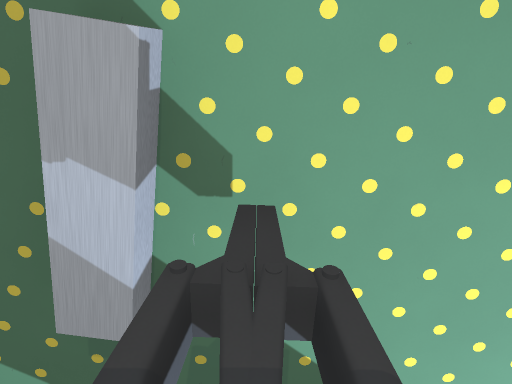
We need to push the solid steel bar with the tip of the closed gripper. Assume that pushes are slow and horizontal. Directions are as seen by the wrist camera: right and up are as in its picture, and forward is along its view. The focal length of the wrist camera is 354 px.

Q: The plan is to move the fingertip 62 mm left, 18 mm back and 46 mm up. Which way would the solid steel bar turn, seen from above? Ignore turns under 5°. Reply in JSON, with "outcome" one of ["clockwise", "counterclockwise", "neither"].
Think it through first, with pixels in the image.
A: The push goes from (256, 225) to (77, 98).
In the image, it goes mostly left.
The center of mass is at (105, 193).
The push's line passes above the center of mass.
Pushing left, above the center of mass, turns it counterclockwise.
Answer: {"outcome": "counterclockwise"}
